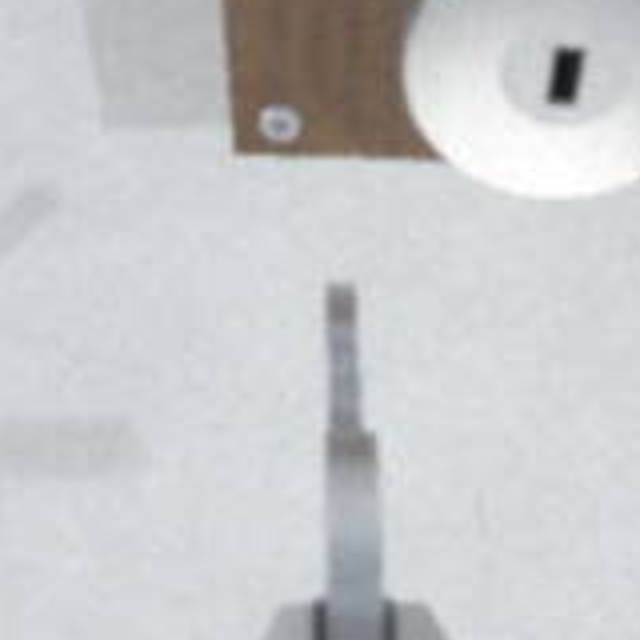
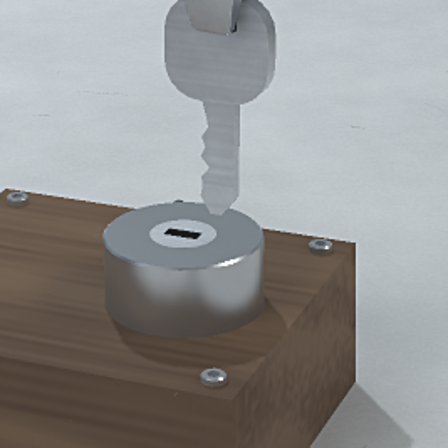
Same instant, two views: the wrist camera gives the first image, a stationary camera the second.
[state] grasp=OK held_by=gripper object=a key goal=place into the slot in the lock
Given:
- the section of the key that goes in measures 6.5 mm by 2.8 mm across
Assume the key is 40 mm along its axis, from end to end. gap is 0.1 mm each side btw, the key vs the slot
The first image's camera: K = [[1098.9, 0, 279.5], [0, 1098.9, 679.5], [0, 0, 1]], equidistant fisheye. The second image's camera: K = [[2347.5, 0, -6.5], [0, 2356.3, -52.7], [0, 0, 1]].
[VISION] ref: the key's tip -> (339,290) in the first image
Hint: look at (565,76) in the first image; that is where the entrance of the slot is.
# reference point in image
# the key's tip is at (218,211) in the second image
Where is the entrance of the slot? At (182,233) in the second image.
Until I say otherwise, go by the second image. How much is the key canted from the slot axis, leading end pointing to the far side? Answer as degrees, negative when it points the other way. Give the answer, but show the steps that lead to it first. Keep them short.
If it were straight, the key would be seen about 66° from end-on
It's seen about 69° from end-on
Its rear end leans 69 - 66 = 3° to the far side, so its leading end points to the near side
Answer: -3
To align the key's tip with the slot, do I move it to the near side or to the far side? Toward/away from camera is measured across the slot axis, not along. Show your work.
The second image: leading end at (218,211), slot at (182,233)
The first image: leading end at (339,290), slot at (565,76)
Let g be the gap along the axis, d the offset away from the second image's camera, and s the offset to the right in the second image
s ≈ 6.5 mm
In the second image it looks 3.7 mm out along the axis: 0.91 g + 0.41 d = 3.7
In the first image it looks -24.1 mm across the axis (right is positive): 1.0 d + 0.05 s = -24.1
Solving: g = 15.1 mm, d = -24.4 mm
Answer: Far side
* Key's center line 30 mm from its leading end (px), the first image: (350,569)
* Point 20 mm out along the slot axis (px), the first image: (595,211)
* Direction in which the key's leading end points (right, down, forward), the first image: [0.00, -0.90, 0.43]
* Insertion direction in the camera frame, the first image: [0.06, -0.90, 0.43]
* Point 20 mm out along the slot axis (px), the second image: (180,134)
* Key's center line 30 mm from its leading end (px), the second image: (219,47)
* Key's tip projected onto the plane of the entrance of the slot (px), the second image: (220,291)
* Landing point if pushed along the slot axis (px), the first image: (342,187)
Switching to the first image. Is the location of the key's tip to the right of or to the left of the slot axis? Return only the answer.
Left
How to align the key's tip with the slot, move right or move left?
Right
